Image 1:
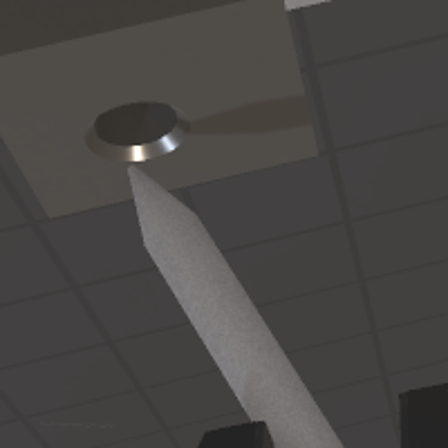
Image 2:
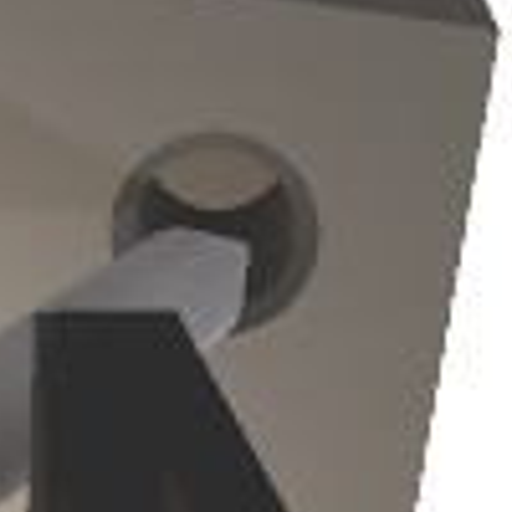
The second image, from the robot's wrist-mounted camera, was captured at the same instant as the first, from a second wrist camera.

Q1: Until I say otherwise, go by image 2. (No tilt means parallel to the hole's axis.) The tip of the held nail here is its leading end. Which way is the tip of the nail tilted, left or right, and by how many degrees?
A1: Right, 18 degrees
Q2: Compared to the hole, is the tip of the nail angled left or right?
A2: Right.
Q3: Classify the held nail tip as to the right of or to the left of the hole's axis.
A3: Right
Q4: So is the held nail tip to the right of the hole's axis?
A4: Yes
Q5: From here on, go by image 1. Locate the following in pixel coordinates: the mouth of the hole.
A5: [137, 132]
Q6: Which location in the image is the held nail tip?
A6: [131, 167]
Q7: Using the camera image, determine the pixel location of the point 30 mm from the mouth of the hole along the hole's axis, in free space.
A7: [194, 419]
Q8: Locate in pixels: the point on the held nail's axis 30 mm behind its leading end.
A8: [285, 414]
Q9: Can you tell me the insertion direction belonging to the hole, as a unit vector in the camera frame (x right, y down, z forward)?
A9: [-0.24, -0.90, 0.37]
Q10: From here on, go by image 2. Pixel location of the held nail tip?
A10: [240, 249]
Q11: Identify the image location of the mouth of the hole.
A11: [214, 234]
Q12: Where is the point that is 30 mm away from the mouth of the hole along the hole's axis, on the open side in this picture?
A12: [211, 396]
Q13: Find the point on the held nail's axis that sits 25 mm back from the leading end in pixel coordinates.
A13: [50, 380]
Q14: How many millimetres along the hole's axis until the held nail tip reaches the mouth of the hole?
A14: 3.5 mm
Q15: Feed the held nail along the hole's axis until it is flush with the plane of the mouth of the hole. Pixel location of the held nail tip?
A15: [240, 233]
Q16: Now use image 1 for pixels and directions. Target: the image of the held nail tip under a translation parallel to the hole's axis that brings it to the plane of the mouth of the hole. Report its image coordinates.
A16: [125, 136]
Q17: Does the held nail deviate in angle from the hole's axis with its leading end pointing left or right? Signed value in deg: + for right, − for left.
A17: -17
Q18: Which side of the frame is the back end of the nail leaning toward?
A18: Right
